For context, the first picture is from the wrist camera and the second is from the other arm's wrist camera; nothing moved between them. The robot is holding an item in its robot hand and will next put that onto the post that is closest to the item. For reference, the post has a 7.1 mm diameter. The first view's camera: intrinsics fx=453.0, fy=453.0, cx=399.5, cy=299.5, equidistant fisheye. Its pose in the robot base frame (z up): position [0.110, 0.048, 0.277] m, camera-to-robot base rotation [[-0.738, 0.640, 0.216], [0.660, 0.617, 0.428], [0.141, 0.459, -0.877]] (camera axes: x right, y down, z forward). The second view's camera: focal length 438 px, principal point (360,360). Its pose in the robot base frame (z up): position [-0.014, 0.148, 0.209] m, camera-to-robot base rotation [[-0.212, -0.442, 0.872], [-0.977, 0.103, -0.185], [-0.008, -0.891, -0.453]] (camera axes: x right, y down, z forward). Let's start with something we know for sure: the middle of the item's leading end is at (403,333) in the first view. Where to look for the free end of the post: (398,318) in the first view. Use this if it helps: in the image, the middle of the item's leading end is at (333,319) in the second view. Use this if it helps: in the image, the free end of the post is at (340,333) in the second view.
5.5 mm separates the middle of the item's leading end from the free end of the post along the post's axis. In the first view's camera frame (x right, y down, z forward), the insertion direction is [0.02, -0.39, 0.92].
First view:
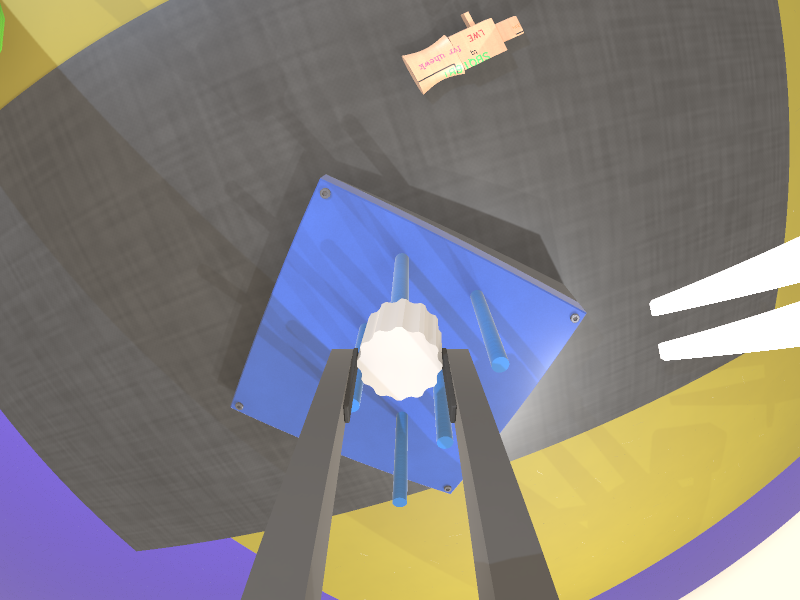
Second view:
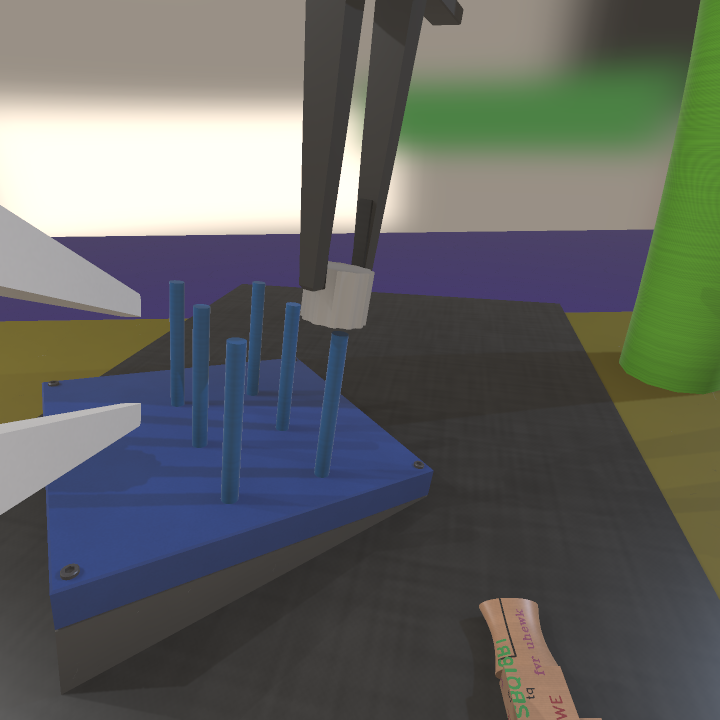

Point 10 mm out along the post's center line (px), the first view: (398,331)
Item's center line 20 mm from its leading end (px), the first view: (399,363)
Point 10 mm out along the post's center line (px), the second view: (343,310)
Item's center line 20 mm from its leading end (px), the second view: (340,270)
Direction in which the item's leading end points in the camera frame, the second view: [-0.16, 0.93, 0.32]
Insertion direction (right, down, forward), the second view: [-0.14, 0.92, 0.36]
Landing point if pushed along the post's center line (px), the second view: (331,332)
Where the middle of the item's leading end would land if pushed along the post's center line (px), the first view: (403,326)
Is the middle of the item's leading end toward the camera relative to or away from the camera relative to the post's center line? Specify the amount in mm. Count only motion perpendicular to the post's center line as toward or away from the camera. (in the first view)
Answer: Away, 3.2 mm
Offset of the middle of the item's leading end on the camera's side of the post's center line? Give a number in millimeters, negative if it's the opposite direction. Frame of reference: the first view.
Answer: -3.2
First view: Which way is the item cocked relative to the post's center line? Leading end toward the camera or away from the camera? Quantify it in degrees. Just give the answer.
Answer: 0°
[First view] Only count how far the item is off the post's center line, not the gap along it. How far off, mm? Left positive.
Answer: -1.8 mm
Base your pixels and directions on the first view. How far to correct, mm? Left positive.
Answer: 1.8 mm
